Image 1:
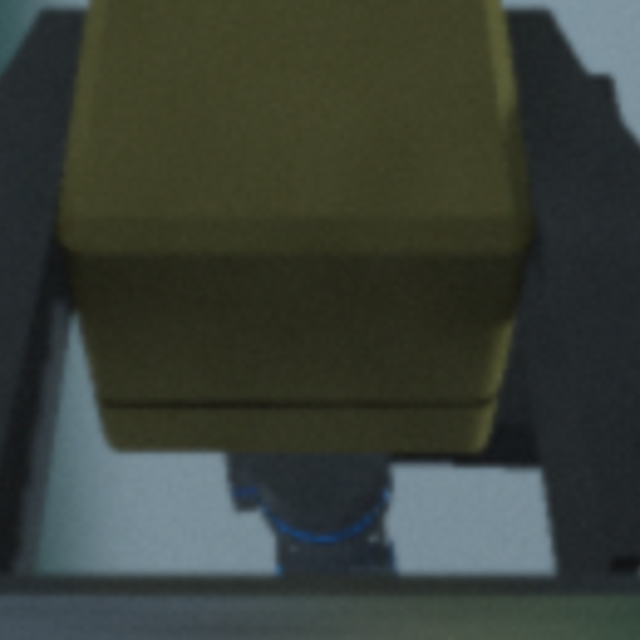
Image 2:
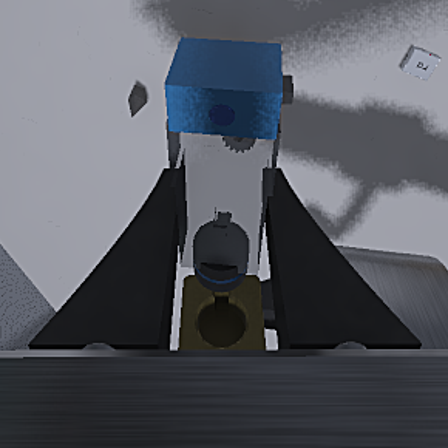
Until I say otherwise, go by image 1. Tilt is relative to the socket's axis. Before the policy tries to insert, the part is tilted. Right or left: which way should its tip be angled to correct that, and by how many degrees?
Right, 4 degrees
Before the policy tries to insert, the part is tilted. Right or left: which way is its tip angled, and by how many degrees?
Left, 4 degrees
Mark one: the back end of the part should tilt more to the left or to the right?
left
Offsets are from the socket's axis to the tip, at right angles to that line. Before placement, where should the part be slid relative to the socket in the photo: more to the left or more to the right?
It should be slid more to the left.
